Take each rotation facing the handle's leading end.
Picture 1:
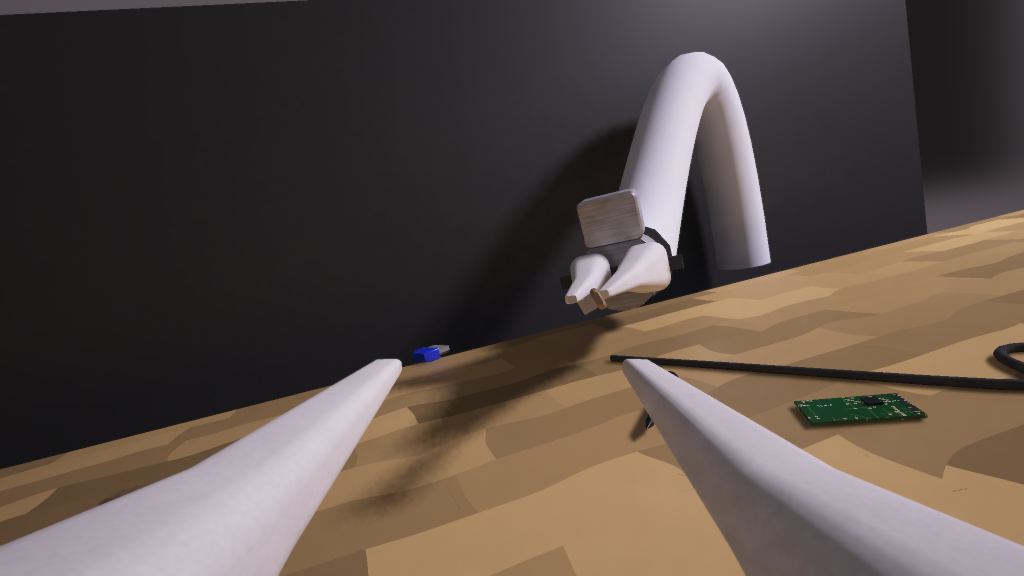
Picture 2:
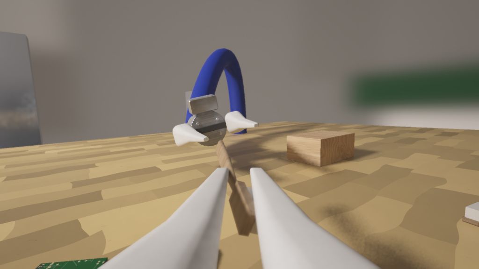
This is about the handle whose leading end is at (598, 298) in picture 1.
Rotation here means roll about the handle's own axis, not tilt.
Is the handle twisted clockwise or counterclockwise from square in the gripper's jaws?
counterclockwise

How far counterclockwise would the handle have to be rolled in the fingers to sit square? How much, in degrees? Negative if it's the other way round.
-21
